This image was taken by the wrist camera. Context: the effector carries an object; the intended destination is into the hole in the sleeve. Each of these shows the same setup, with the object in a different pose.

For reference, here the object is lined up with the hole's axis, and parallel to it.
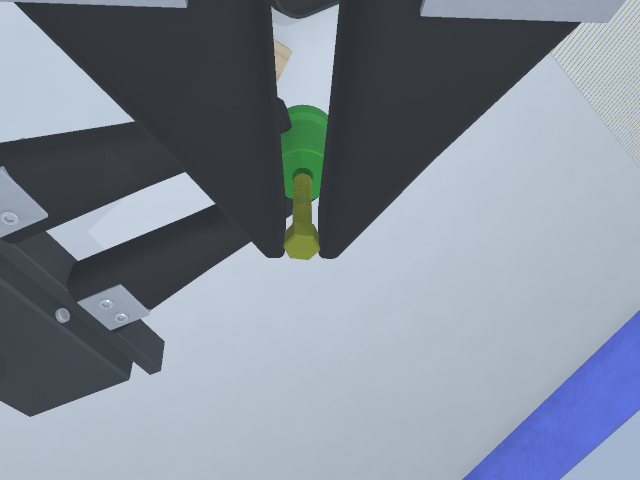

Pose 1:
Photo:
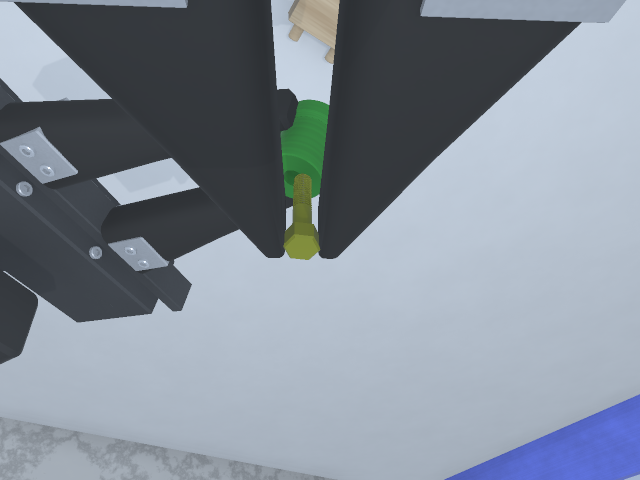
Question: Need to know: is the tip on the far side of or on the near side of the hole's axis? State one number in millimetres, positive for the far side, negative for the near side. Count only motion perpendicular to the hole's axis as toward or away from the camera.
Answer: -2
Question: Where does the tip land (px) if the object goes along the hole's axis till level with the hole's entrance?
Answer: (303, 178)
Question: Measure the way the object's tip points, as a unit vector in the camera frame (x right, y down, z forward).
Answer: [-0.02, -0.68, 0.73]
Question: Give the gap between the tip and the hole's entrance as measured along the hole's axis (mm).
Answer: 1 mm

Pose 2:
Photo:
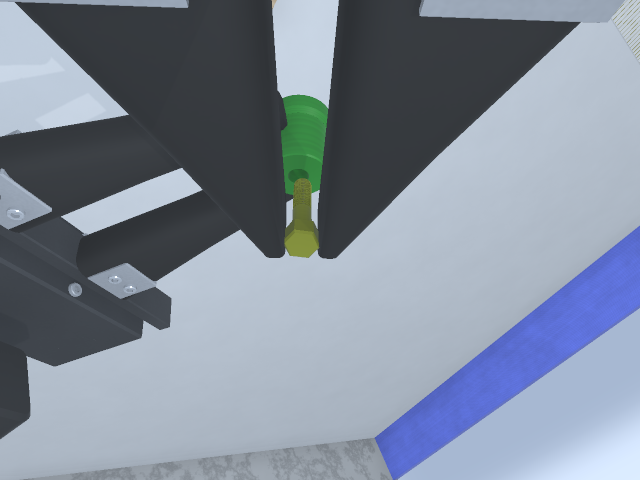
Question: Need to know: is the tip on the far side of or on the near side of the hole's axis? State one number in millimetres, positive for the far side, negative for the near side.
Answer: 0
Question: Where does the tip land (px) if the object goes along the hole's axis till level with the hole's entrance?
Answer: (302, 176)
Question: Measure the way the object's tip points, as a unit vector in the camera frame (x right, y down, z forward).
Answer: [-0.02, -0.61, 0.79]
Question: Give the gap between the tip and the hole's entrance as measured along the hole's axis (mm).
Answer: 3 mm

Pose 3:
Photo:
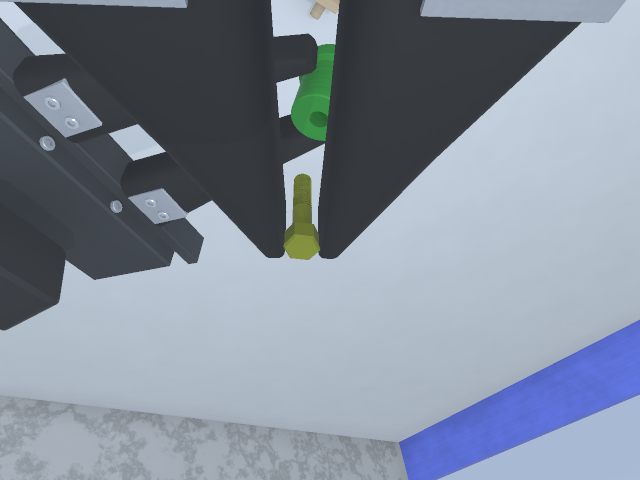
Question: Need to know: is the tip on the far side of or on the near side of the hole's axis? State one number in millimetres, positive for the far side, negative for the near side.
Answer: 3
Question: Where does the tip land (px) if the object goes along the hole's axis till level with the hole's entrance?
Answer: (318, 127)
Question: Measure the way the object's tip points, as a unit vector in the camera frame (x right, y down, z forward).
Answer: [-0.02, -0.68, 0.73]
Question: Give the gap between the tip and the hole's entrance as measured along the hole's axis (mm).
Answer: 22 mm
